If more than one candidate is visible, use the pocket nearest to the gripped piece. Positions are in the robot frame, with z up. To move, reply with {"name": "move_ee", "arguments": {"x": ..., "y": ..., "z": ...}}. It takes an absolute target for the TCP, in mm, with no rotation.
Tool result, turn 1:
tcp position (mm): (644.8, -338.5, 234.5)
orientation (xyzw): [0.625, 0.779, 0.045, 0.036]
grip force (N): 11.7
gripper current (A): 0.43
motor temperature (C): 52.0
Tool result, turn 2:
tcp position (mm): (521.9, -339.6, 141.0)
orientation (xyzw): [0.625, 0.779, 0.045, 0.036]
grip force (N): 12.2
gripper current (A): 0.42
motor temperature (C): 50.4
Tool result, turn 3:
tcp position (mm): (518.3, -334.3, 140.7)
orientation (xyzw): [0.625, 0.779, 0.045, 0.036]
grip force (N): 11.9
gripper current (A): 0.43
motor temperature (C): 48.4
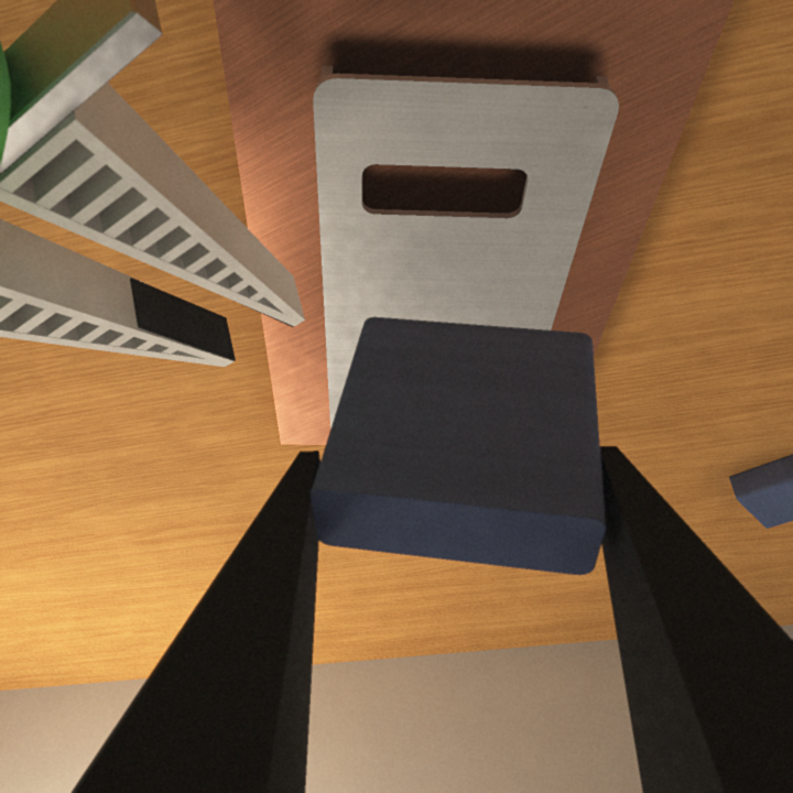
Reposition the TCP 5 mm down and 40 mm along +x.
{"name": "move_ee", "arguments": {"x": 558.3, "y": -334.3, "z": 135.7}}
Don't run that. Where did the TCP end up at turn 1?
(644.8, -338.5, 234.5)
